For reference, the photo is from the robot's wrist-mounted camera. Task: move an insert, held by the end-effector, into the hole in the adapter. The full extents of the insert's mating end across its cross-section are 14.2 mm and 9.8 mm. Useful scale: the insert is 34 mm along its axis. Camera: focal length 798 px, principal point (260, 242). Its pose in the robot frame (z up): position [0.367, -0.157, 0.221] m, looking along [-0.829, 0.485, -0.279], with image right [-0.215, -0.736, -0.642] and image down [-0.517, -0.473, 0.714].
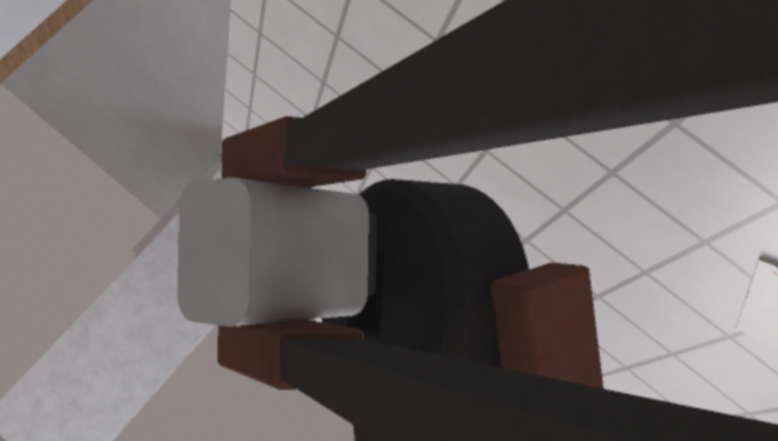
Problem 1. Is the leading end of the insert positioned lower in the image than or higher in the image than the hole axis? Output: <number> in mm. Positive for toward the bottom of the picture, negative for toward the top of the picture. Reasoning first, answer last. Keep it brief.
Tip at (355, 254), hole at (365, 291)
Gap along the axis ≈ 2.7 mm
Pushed straight in, it lands at (367, 254)
Its miss has a component of 37.2 px toward the top of the picture
Scale that way ≈ 5.5 px/mm
Offset = 37.2 / 5.5 = 6.8 mm
Answer: -6.8
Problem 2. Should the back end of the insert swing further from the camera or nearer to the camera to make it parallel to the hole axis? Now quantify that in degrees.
further, 18°
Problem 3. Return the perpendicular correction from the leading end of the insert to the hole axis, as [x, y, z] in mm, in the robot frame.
[-3.7, -2.7, 5.0]
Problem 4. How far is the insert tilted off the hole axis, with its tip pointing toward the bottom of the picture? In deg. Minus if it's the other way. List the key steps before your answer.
Tip at (355, 254)
30 mm back along its center line: (233, 251)
If it were straight, that would be at (200, 249)
The difference has a component of 2.7 px toward the bottom of the picture
At about 6.31 px/mm, that's 2.7 / 6.31 = 0.4 mm
Its back end leans asin(0.4 / 30) = 1° that way, so its tip points toward the top of the picture
Answer: -1
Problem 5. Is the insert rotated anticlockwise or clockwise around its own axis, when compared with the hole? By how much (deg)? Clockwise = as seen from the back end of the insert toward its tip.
anticlockwise, 4°
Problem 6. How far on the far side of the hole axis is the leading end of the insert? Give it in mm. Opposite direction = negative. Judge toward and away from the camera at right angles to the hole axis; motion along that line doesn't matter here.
-0.7
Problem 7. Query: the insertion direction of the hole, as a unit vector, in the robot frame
[-0.58, -0.46, -0.68]
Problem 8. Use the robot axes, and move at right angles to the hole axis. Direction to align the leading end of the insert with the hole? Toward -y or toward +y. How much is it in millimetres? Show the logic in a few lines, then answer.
Move toward the bottom of the picture ≈ 6.8 mm, along [-0.48, -0.48, 0.73]
Move further from the camera ≈ 0.7 mm, along [-0.66, 0.75, 0.06]
y: 6.8 × -0.48 + 0.7 × 0.75 = -2.7 mm
Answer: -y, 2.7 mm
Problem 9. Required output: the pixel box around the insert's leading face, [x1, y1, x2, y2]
[334, 216, 376, 293]
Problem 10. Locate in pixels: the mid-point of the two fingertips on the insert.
(257, 252)
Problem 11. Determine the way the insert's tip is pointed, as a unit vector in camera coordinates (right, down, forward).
[0.71, 0.02, 0.71]
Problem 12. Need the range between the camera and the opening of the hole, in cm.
14.7 cm
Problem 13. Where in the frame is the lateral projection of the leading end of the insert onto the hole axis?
(352, 291)
